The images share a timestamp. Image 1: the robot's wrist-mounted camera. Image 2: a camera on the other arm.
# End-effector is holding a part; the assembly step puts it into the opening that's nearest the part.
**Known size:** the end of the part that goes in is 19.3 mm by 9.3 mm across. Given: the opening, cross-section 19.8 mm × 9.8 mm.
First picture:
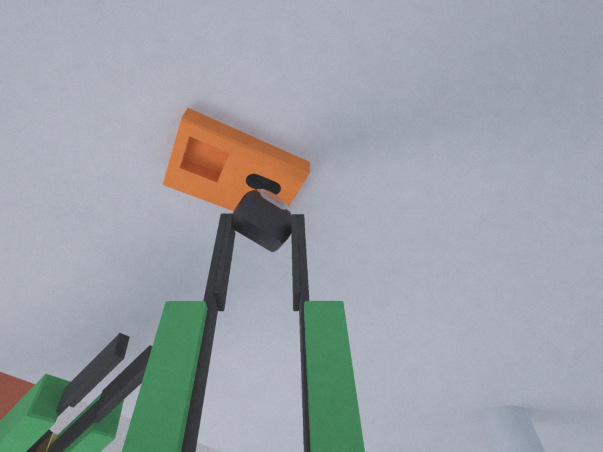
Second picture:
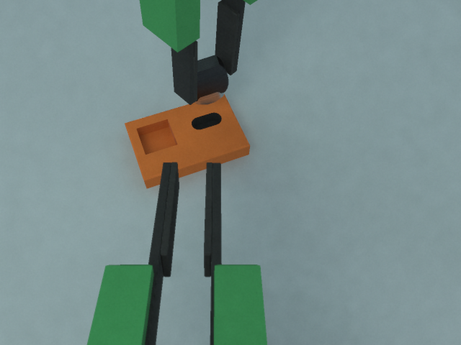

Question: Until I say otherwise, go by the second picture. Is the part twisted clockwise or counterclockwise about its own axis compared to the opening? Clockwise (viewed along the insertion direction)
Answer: clockwise
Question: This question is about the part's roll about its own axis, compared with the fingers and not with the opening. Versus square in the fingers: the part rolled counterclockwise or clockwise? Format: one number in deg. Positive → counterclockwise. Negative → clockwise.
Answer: -31.3
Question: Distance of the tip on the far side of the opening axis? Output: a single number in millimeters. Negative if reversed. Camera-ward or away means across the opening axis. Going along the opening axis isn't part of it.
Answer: 5.8
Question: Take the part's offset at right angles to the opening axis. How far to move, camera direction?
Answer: 5.8 mm toward the camera.
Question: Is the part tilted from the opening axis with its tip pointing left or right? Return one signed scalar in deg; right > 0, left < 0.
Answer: 10.0
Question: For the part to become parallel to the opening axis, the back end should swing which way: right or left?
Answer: right
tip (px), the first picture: x=272, y=196
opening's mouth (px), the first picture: x=263, y=184
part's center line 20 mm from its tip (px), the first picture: x=263, y=219
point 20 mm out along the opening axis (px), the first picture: x=259, y=209
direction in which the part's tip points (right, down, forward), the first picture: [0.16, -0.58, 0.80]
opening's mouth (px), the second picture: x=206, y=121
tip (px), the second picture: x=210, y=101
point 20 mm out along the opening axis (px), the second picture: x=205, y=101
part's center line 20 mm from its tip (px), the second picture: x=203, y=79
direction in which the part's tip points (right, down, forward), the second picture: [0.15, 0.45, 0.88]
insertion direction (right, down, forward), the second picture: [-0.03, 0.47, 0.88]
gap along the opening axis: 12.9 mm
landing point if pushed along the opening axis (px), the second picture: x=210, y=113
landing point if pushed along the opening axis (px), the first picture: x=274, y=181
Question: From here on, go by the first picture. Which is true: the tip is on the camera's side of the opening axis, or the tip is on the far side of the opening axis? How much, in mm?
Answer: 3.0 mm to the camera's side
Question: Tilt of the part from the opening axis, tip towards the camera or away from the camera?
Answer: away
